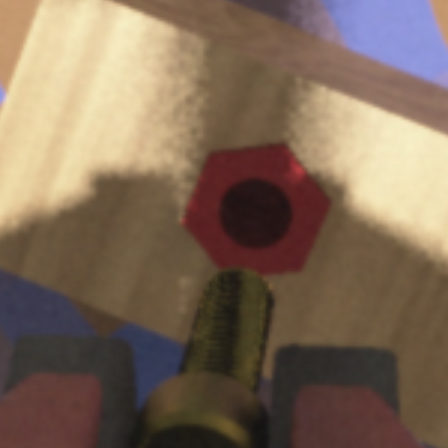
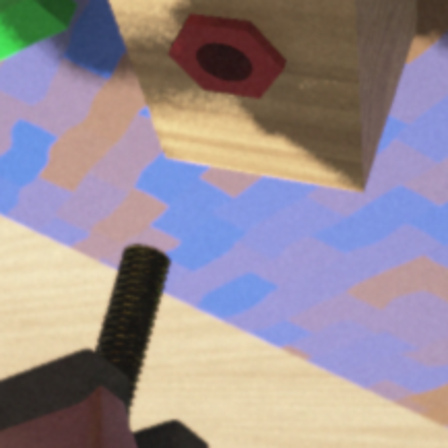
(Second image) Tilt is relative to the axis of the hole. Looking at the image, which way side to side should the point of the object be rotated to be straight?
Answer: Right
